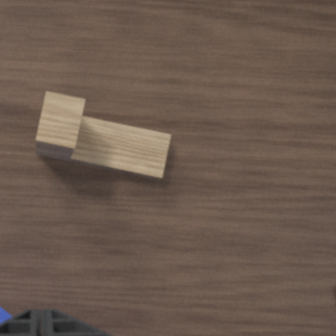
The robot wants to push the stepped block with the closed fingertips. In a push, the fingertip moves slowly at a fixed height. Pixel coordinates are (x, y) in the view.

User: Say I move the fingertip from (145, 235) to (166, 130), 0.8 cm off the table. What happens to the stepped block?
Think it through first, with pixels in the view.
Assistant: In the view, it goes mostly up.
The center of mass is at (83, 136).
The push's line passes right of the center of mass.
Pushing up, right of the center of mass, turns it counterclockwise.
Answer: It slides, and turns counterclockwise by about 35° (seen from above).
